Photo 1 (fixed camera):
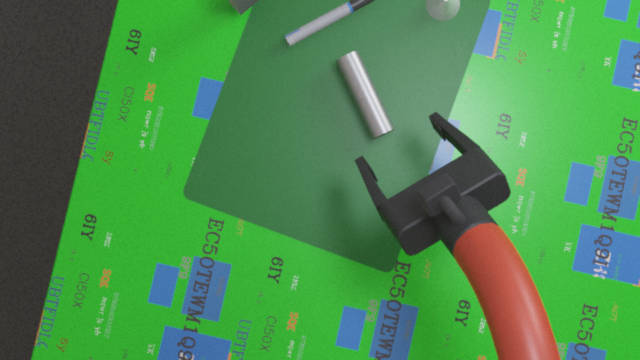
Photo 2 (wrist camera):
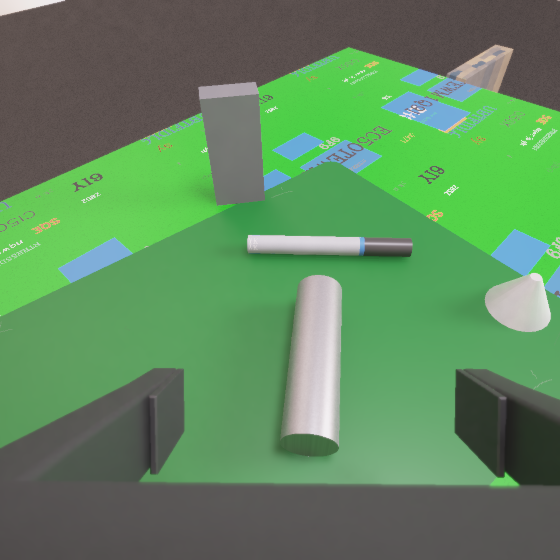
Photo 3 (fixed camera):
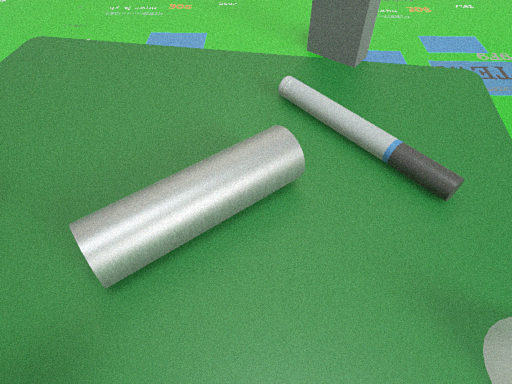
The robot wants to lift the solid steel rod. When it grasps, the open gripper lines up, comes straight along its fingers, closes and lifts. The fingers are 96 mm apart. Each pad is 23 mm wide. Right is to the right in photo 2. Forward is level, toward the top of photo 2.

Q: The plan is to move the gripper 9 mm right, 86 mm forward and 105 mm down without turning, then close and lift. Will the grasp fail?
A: No.
